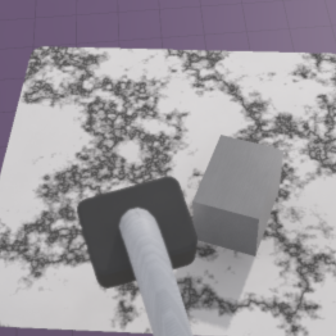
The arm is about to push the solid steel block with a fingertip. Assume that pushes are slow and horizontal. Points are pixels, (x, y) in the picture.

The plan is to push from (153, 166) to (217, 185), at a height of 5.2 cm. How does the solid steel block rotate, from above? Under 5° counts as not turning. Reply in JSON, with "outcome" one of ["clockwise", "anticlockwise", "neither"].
{"outcome": "anticlockwise"}
